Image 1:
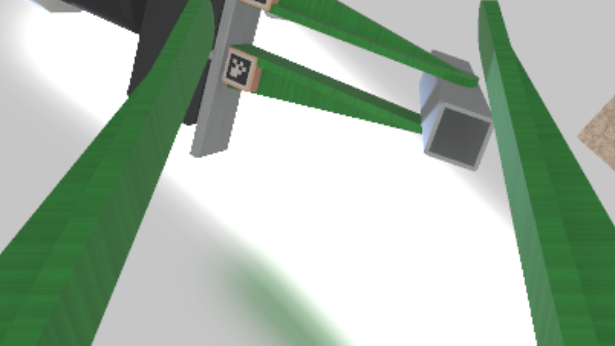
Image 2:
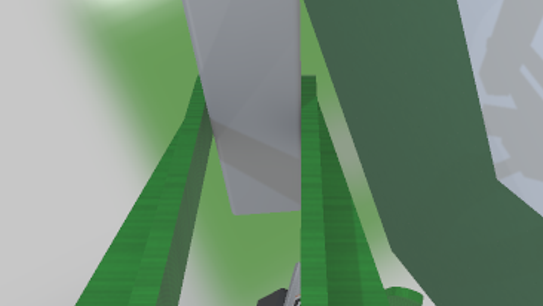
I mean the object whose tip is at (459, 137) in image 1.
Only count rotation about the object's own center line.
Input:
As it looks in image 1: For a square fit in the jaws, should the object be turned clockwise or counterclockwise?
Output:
counterclockwise
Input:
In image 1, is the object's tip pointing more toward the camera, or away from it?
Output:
toward
